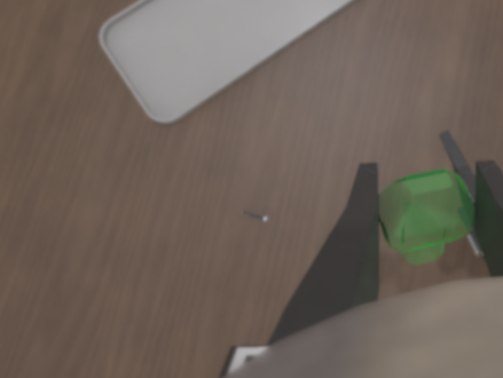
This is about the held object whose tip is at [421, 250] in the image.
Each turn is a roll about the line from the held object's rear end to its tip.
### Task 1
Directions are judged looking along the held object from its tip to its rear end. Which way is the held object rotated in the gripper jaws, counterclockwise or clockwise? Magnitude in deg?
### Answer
clockwise, 14.4 degrees

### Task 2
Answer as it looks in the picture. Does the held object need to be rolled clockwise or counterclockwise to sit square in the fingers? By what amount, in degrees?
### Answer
clockwise, 14.4 degrees
